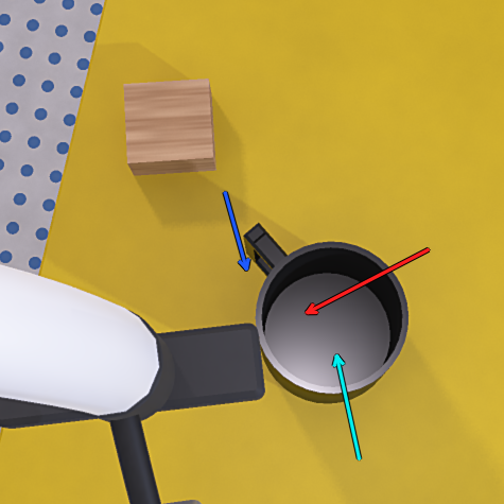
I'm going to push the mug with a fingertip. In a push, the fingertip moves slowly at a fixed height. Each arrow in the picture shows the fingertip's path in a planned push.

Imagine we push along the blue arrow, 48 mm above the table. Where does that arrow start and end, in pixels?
From [225, 192] to [246, 268]

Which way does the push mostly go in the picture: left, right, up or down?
down

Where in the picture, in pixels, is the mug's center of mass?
[322, 321]

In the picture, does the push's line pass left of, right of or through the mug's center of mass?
Left of it

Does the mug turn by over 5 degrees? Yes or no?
Yes
